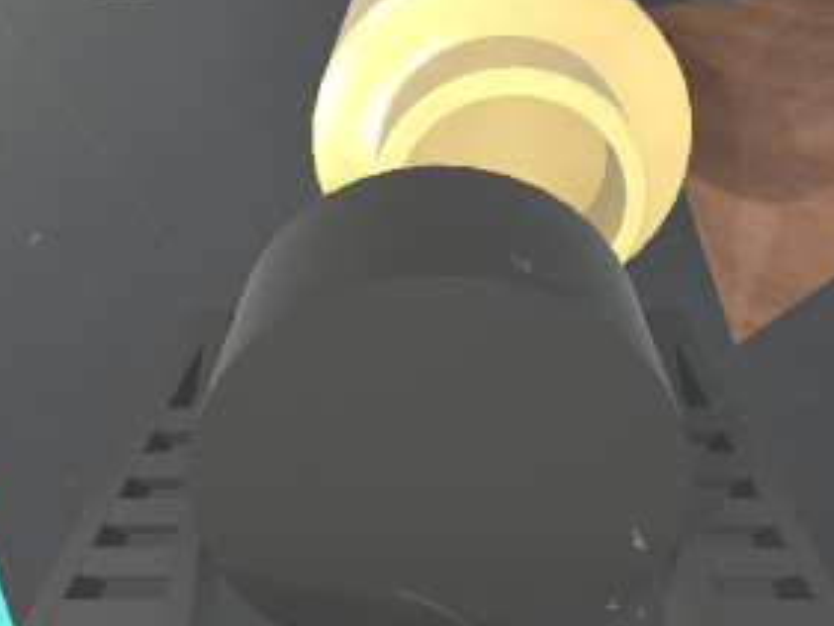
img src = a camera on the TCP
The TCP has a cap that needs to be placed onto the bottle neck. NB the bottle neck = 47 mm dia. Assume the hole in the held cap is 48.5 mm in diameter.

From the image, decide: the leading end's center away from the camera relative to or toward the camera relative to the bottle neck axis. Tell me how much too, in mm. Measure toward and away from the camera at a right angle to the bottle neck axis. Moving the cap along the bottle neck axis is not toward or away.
away, 1.8 mm

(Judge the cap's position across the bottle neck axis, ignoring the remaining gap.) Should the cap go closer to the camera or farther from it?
Closer
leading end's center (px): (439, 347)
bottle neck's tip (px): (511, 202)
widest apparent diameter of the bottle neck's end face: 269 px
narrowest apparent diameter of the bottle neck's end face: 241 px
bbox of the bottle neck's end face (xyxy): [377, 76, 645, 317]
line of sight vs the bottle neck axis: 26 degrees
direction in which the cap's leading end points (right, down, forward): [0.00, -0.37, 0.93]
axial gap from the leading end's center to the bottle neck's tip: 37.6 mm
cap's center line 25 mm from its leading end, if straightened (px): (439, 484)
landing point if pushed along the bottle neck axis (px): (439, 218)
